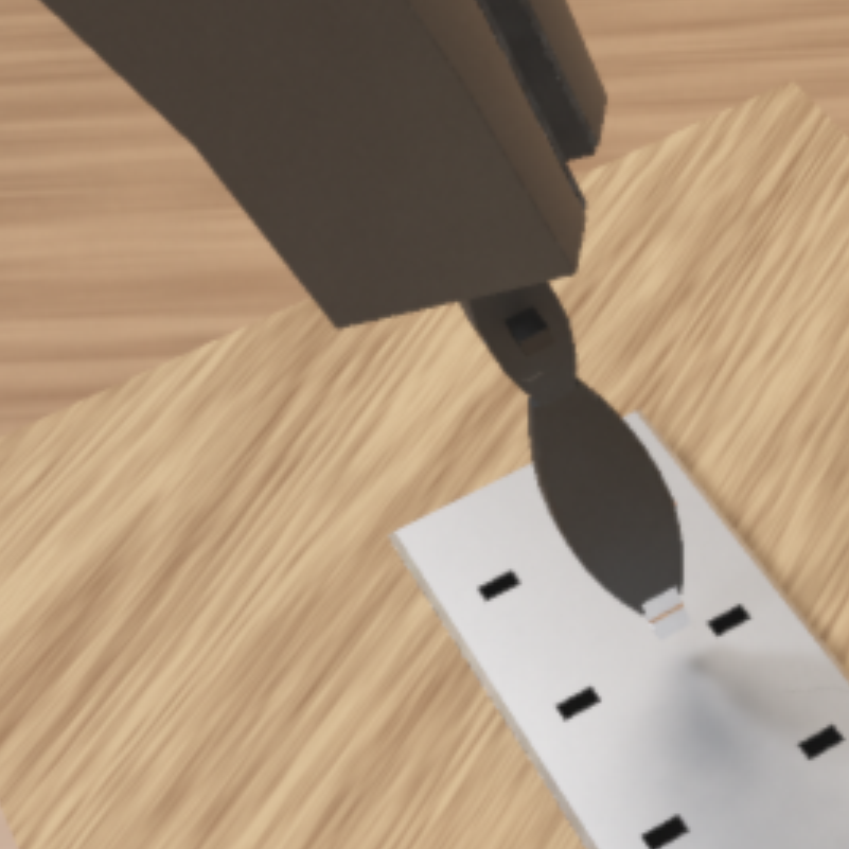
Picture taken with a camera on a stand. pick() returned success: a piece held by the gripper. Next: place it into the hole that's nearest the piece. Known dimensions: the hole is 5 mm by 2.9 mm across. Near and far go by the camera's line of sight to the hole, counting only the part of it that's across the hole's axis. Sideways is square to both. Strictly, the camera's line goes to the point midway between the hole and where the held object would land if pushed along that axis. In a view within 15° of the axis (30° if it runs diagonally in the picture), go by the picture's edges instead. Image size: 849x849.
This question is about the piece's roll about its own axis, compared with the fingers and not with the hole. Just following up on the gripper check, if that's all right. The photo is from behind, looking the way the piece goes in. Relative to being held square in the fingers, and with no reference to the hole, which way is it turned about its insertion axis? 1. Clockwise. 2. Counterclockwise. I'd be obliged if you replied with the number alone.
2
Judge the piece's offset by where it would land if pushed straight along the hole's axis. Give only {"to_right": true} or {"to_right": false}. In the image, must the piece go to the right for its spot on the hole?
{"to_right": true}
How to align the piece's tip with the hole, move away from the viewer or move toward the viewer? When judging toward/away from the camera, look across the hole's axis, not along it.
Away
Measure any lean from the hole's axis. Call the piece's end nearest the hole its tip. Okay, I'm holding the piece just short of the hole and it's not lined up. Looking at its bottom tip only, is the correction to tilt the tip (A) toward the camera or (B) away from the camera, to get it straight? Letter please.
B
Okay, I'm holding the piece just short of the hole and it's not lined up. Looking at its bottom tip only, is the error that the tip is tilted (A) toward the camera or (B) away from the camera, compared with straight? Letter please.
A
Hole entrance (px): [728, 620]
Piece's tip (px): [672, 626]
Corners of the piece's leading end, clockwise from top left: [652, 630], [684, 612], [692, 623], [660, 641]
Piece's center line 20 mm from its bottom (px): [615, 513]
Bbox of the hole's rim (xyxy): [705, 603, 752, 637]
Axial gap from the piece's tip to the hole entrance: 0.0043 m
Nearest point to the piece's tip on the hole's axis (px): [722, 599]
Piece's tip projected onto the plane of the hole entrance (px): [680, 647]
